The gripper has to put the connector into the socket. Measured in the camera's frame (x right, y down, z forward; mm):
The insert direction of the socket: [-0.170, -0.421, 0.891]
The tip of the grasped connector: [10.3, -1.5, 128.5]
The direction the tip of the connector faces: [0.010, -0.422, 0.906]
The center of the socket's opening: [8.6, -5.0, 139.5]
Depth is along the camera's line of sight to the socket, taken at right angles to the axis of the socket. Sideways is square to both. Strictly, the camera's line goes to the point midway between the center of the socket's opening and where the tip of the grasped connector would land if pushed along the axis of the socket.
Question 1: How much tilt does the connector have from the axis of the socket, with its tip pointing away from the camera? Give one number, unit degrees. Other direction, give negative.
5
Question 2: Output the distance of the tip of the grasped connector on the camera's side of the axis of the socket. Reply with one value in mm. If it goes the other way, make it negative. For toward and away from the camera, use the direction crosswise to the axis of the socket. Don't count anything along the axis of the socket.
1.5
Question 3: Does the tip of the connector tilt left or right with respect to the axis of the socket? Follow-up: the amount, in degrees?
right, 9 degrees
